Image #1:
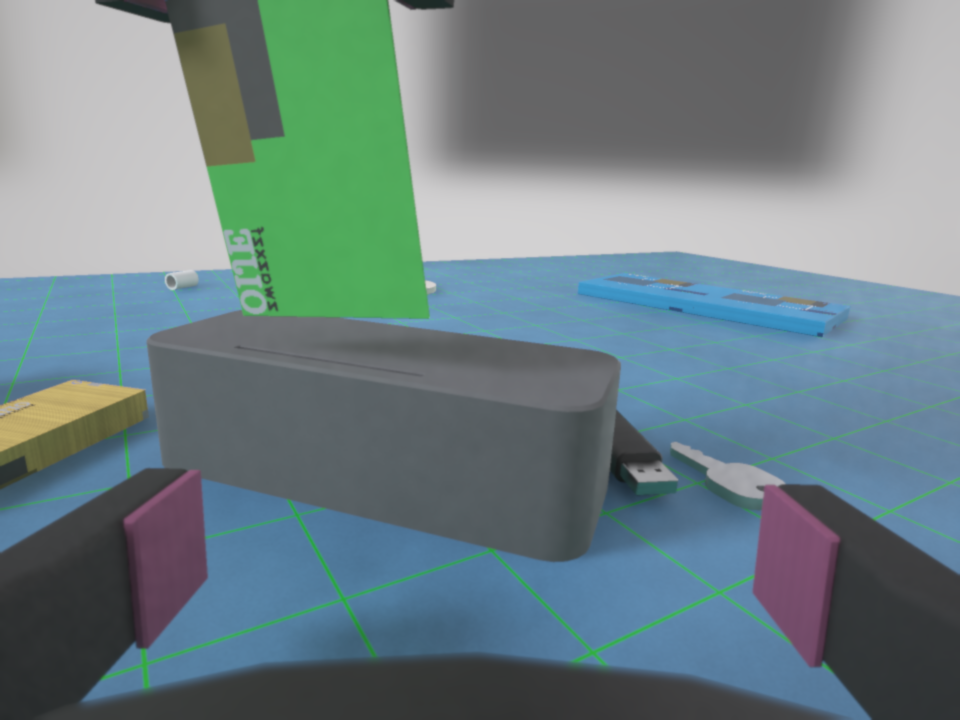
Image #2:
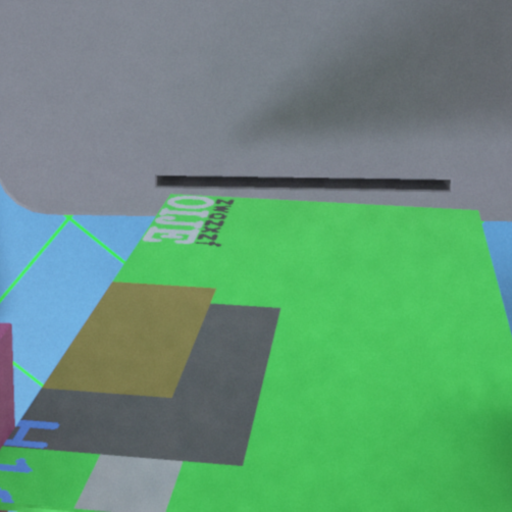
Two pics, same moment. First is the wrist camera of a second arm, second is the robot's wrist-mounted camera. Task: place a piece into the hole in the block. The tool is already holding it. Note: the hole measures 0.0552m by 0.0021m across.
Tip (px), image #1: (331, 317)
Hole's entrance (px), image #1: (325, 359)
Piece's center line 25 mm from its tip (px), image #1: (311, 215)
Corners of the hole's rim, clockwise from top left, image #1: (235, 347), (241, 345), (423, 373), (419, 376)
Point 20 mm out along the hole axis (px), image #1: (322, 282)
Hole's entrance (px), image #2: (303, 183)
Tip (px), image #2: (321, 203)
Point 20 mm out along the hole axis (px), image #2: (306, 208)
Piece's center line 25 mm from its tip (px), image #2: (310, 260)
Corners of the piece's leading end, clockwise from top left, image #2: (178, 193), (470, 209), (469, 214), (178, 198)
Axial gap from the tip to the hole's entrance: 12 mm
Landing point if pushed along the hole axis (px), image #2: (319, 189)
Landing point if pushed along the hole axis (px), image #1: (332, 362)
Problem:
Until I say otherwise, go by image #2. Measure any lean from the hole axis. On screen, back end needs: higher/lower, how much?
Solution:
Higher, 6°
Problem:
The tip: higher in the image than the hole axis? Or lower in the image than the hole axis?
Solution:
Lower
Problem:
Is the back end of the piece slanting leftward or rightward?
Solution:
It slants leftward.
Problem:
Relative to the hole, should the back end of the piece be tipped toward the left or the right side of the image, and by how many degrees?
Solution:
Toward the right side, 6 degrees
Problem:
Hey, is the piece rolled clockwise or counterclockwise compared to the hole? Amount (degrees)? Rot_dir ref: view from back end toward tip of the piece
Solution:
1 degree clockwise
